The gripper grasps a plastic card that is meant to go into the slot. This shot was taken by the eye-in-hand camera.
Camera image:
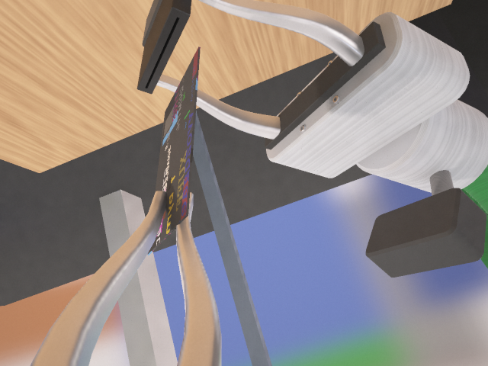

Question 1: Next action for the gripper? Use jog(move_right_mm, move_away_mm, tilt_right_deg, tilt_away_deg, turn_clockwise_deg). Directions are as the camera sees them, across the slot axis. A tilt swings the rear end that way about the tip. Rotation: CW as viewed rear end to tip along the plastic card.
jog(-11.9, -3.8, 0, 0, 1)
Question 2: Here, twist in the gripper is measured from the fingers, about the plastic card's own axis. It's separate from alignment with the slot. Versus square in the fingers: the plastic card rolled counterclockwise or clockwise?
Clockwise
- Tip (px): (180,82)
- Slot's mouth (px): (160,56)
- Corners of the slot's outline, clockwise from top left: (176,18), (179,19), (147,87), (145,86)
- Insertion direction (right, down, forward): [0.00, -0.88, 0.47]
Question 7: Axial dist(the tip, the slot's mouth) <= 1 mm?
No
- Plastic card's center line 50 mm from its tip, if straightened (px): (172,164)
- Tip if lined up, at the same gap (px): (158,73)
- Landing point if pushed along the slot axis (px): (182,66)
